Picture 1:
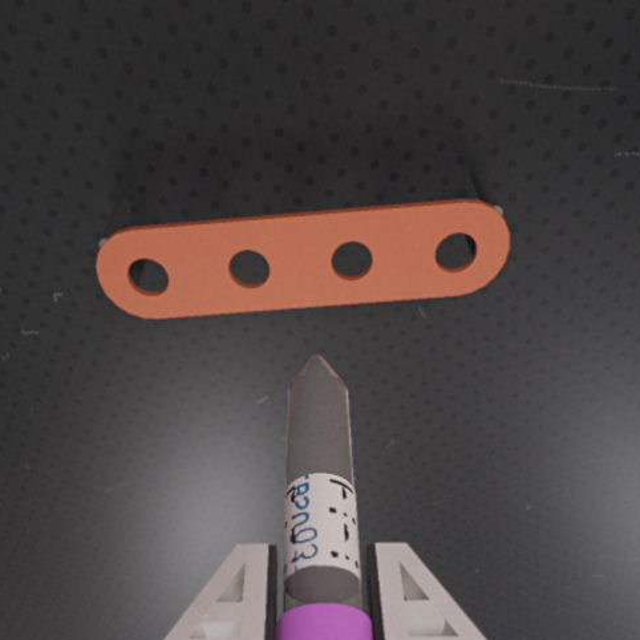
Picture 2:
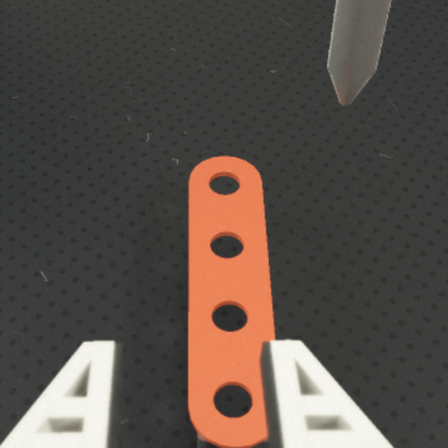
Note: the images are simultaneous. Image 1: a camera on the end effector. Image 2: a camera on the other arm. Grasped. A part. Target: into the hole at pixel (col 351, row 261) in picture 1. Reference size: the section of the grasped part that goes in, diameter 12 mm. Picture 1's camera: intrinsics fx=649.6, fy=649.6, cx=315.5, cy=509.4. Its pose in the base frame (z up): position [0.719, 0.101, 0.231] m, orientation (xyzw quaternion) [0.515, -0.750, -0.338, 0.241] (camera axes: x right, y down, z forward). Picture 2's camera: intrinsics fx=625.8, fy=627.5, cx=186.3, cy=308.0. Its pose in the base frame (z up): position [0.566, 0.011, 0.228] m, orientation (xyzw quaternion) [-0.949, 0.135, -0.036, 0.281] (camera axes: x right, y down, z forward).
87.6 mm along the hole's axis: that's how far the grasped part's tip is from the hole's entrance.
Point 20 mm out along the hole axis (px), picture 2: (232, 284)
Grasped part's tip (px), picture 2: (345, 101)
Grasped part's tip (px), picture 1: (316, 360)
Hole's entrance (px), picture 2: (229, 316)
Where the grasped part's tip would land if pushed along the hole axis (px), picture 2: (297, 291)
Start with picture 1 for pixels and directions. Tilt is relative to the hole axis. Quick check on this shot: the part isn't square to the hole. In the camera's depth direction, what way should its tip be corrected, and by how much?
Away from the camera, 3°
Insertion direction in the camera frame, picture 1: [-0.01, -0.75, 0.66]
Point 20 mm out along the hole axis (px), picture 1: (355, 294)
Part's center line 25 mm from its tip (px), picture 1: (318, 449)
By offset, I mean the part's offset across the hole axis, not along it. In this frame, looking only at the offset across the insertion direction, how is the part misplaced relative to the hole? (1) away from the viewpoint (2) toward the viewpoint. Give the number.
2
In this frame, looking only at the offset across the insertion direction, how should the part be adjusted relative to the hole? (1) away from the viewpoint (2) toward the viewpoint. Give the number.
1
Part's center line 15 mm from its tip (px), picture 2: (354, 50)
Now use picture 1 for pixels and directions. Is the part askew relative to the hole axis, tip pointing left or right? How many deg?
0 deg
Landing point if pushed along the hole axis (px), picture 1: (312, 181)
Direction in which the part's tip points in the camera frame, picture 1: [-0.02, -0.79, 0.61]
